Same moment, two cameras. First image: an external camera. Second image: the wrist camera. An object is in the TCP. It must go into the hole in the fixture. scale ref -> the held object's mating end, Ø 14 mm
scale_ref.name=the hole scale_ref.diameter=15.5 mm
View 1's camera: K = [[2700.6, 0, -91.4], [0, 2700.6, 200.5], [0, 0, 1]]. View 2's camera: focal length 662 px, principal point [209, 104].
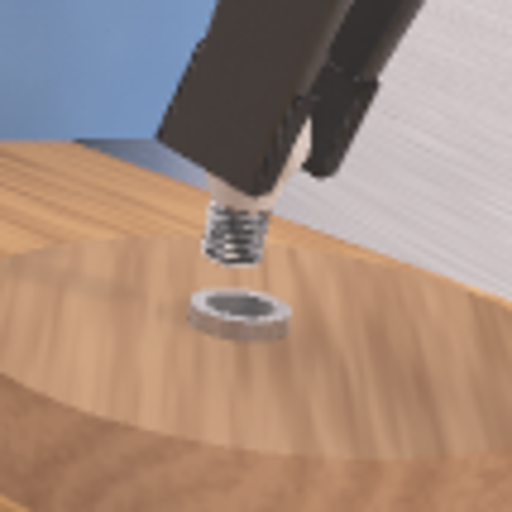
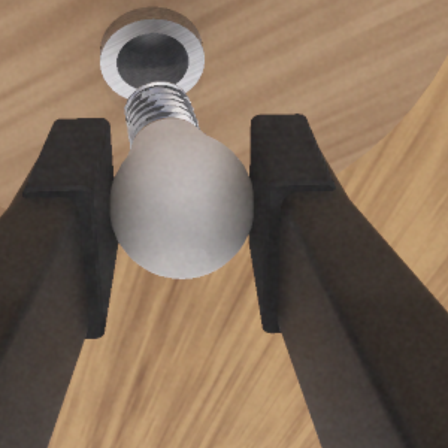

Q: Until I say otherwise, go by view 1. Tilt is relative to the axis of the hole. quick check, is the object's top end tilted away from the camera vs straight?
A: no
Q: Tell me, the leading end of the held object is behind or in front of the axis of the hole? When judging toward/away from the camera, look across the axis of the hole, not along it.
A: Behind
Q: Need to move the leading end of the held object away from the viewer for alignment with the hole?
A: No
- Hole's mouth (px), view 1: [240, 305]
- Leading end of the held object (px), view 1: [231, 255]
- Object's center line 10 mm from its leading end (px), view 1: [238, 214]
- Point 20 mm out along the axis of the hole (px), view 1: [251, 218]
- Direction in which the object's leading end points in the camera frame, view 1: [-0.12, 0.90, 0.41]
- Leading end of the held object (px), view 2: [157, 108]
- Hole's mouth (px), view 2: [152, 63]
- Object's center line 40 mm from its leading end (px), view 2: [193, 248]
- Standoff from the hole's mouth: 10.7 mm
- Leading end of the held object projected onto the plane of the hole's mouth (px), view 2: [154, 76]
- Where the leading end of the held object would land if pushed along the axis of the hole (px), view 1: [225, 301]
